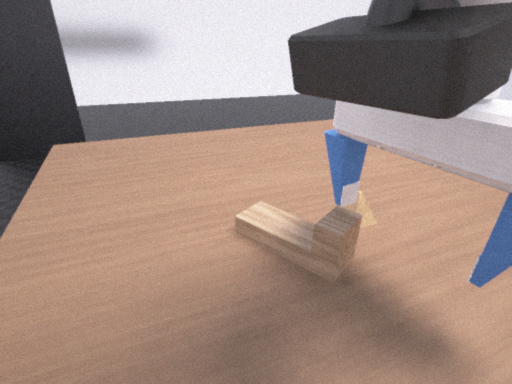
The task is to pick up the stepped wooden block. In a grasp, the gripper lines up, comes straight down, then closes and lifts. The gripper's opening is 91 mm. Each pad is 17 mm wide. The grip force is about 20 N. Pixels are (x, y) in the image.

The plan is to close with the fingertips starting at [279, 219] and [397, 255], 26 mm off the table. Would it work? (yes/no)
yes
